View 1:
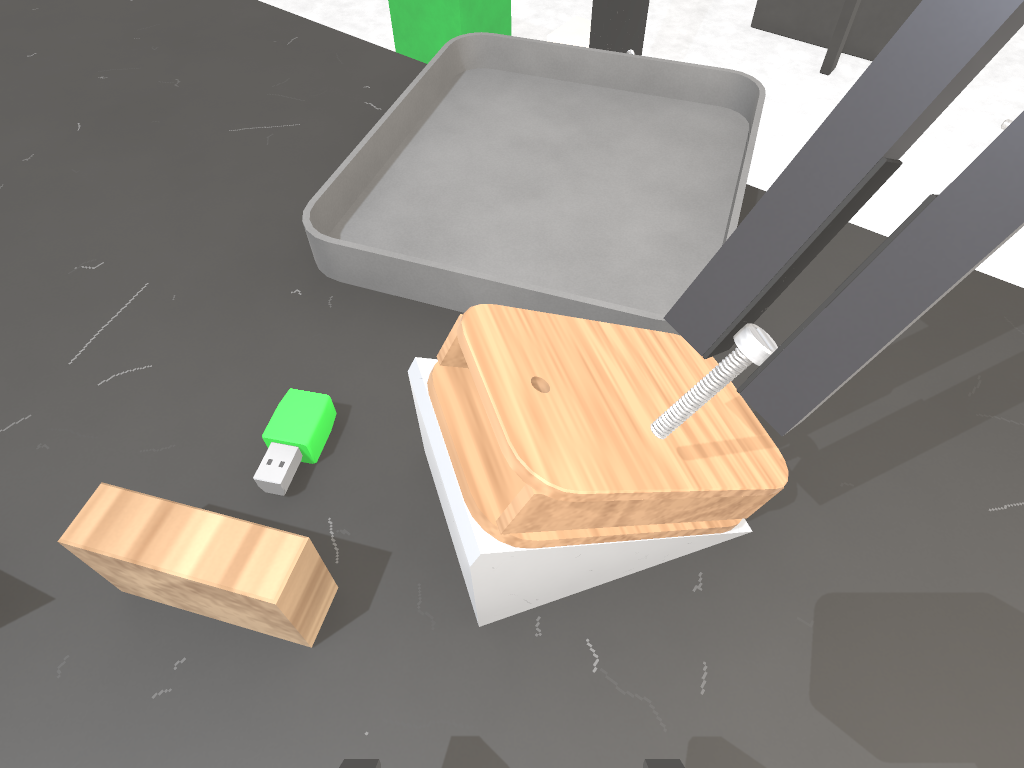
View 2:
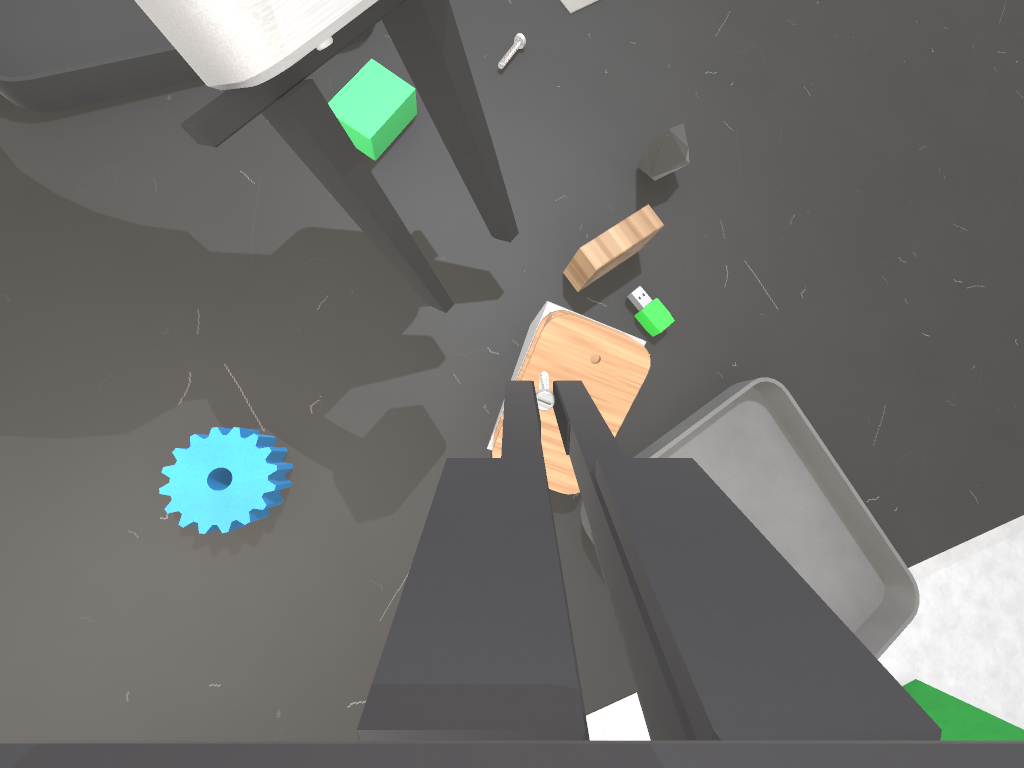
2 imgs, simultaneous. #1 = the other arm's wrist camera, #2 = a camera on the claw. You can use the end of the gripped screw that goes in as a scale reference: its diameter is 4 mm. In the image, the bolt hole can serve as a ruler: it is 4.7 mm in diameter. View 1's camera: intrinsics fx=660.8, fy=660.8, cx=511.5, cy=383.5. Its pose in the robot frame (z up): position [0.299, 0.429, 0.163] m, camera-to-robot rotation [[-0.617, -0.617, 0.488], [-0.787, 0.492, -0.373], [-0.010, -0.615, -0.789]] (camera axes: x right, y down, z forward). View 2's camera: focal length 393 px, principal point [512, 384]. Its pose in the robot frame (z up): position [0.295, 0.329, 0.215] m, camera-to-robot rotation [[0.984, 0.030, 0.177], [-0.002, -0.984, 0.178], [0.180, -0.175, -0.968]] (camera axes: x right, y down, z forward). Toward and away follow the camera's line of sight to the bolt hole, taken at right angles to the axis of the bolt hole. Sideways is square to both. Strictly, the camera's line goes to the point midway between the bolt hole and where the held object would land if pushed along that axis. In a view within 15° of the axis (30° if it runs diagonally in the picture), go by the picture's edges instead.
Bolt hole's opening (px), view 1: [540, 384]
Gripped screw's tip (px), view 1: [657, 431]
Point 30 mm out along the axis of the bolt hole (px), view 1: [617, 277]
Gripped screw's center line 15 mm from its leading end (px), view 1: [711, 383]
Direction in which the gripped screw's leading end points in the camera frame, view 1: [-0.54, 0.62, 0.56]
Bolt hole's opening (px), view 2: [595, 359]
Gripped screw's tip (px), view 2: [543, 375]
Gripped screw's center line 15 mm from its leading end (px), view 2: [544, 388]
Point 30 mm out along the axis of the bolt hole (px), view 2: [611, 377]
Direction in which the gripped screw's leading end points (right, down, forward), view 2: [0.07, -0.36, 0.93]
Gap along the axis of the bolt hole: 11 mm
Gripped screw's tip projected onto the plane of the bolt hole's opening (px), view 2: [542, 369]
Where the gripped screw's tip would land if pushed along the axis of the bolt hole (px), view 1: [627, 463]
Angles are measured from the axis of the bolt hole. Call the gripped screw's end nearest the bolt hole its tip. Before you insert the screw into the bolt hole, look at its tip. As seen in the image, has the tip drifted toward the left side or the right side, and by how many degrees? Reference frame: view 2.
The right side, 6 degrees
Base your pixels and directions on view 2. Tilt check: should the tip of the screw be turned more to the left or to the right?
left
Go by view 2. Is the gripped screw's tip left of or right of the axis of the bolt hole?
Left
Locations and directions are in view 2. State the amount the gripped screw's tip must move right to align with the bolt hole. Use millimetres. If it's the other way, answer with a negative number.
23
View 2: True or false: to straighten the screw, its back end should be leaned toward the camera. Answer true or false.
true
